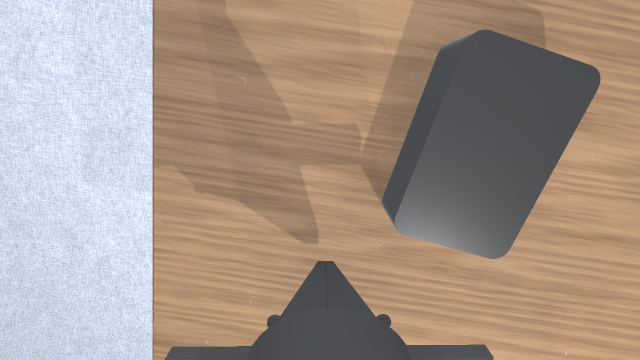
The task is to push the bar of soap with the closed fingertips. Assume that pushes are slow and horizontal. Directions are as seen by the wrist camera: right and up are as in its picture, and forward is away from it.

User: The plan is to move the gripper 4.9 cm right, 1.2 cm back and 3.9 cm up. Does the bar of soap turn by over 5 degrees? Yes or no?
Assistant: No
